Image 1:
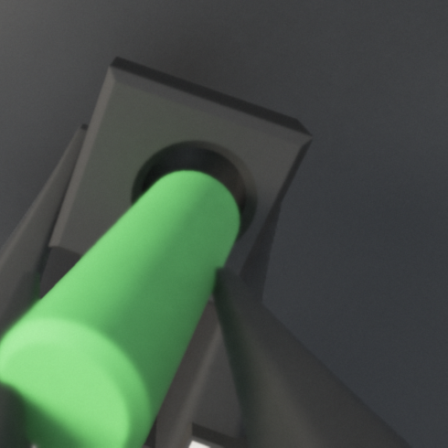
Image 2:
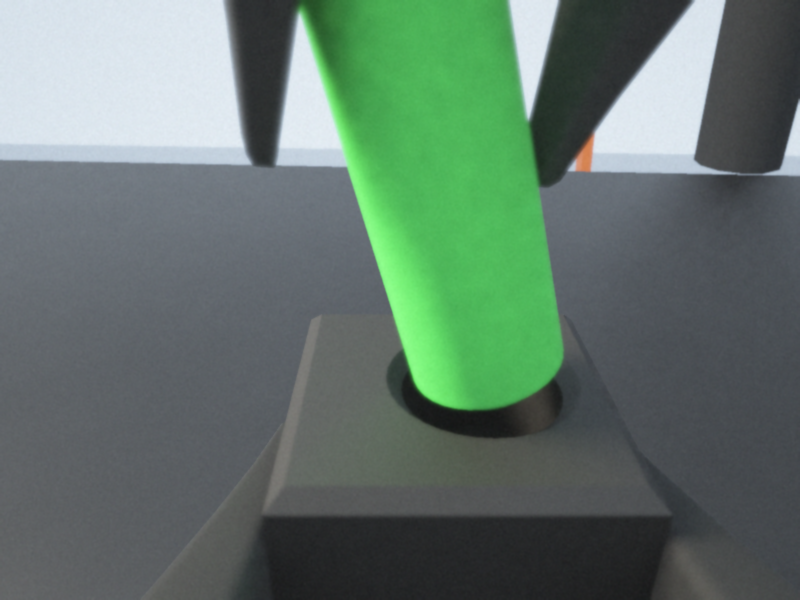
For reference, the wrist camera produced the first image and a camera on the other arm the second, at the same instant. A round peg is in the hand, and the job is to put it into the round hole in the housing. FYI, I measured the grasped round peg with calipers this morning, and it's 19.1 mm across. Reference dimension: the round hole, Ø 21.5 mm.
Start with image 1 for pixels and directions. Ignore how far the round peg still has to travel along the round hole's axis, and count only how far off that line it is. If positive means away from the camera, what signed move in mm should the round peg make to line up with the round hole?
-2 mm
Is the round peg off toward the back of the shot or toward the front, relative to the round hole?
Toward the back
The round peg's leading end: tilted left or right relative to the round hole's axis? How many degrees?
right, 15°
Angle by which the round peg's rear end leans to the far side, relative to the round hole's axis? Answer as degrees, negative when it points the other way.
-3
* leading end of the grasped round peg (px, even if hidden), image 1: (192, 213)
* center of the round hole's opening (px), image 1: (193, 200)
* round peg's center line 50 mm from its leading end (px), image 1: (99, 348)
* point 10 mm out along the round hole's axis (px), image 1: (195, 219)
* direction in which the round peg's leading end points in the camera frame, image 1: [0.41, -0.29, 0.87]
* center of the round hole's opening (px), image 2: (482, 377)
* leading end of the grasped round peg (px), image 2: (488, 368)
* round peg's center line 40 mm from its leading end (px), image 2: (413, 47)
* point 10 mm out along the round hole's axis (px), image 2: (486, 310)
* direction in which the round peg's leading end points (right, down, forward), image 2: [0.25, 0.83, 0.50]
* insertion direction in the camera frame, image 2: [0.00, 0.89, 0.46]
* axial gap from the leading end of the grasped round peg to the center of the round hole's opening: 0.2 cm
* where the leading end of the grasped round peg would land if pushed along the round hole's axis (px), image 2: (487, 385)
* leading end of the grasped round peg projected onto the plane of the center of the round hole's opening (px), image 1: (192, 209)
